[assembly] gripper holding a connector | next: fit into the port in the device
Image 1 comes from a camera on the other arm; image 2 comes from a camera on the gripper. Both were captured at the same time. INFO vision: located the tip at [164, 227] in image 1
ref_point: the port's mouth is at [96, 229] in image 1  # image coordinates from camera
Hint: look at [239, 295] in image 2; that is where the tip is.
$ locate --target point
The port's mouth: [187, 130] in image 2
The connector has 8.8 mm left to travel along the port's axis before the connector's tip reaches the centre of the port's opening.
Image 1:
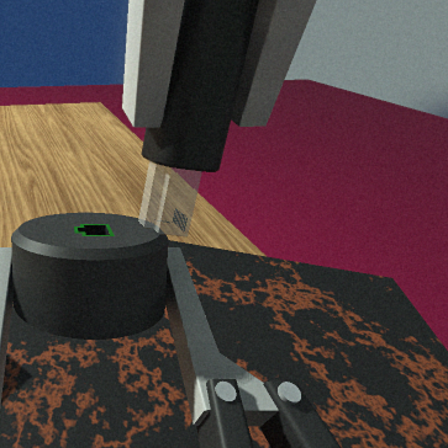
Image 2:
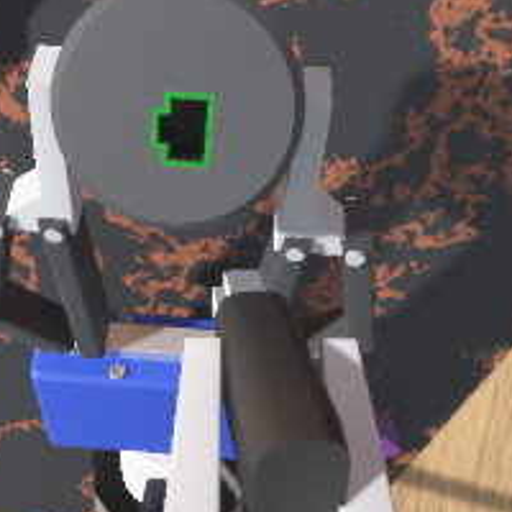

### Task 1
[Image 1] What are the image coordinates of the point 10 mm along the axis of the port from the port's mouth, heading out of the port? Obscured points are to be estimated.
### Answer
[96, 199]
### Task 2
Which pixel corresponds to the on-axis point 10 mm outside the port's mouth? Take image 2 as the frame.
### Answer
[184, 141]
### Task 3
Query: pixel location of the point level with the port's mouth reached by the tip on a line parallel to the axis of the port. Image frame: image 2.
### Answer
[239, 279]
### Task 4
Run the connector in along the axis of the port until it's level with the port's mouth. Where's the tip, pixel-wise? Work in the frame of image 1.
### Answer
[162, 263]
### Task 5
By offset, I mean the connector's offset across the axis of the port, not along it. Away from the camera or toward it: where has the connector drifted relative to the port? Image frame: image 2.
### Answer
Away from it
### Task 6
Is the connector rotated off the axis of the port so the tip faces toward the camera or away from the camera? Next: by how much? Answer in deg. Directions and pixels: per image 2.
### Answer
toward, 4°
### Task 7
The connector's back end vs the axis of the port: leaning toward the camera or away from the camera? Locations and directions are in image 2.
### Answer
away
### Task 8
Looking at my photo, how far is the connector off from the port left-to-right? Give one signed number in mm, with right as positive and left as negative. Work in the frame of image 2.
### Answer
+11.9 mm
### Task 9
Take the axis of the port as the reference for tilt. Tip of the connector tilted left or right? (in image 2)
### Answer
Left
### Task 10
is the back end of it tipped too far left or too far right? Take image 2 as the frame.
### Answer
right
